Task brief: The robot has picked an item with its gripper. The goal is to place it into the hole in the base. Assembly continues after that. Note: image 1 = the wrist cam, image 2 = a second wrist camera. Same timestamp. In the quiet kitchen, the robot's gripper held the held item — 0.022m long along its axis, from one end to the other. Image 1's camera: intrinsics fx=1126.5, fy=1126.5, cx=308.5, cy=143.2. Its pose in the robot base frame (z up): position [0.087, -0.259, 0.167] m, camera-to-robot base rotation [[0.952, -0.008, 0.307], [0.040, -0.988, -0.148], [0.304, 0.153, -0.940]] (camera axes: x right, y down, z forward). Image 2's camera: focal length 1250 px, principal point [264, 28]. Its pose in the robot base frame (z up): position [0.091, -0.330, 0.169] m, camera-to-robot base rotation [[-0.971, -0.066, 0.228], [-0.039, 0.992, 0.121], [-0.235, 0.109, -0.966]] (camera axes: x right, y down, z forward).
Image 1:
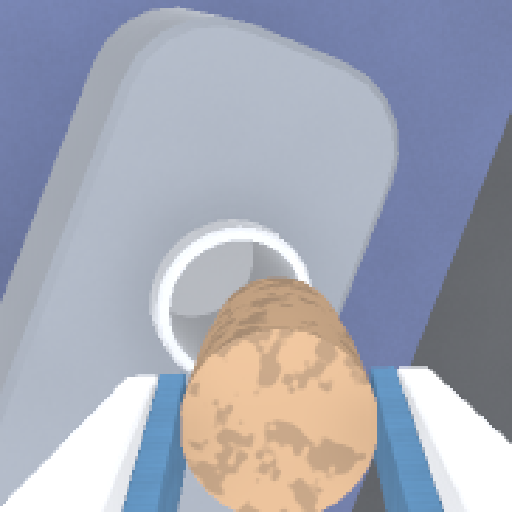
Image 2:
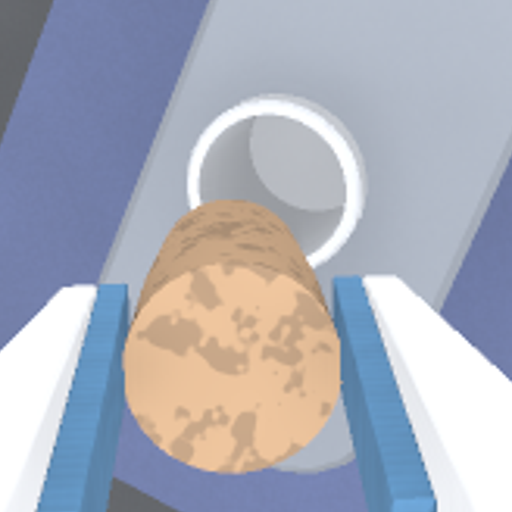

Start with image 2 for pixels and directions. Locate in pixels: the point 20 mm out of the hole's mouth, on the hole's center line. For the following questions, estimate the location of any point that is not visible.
[219, 241]

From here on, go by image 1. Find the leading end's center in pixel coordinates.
[277, 339]

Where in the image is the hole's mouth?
[237, 306]

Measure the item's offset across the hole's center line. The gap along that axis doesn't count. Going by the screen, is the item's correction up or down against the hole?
The correction is down on the screen.

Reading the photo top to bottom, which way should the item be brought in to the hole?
Toward the bottom

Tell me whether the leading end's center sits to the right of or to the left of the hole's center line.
Left

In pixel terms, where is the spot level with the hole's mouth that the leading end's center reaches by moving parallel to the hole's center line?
[230, 286]

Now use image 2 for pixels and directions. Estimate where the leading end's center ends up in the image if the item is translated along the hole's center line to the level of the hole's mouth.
[278, 213]

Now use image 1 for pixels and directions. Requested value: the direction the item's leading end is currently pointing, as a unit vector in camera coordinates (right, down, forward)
[-0.04, -0.14, 0.99]

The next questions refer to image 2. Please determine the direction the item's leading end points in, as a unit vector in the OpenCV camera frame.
[-0.04, -0.14, 0.99]

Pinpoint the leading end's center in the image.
[230, 268]

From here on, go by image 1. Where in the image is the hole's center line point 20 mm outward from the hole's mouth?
[286, 365]

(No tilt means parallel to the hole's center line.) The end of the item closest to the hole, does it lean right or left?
It leans right.

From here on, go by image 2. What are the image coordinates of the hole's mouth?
[271, 189]

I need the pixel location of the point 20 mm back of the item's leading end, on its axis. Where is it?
[232, 357]

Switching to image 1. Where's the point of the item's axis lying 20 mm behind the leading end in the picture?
[279, 415]

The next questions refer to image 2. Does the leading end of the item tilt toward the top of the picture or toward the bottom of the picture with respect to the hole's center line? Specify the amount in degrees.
Up, 1.4 deg
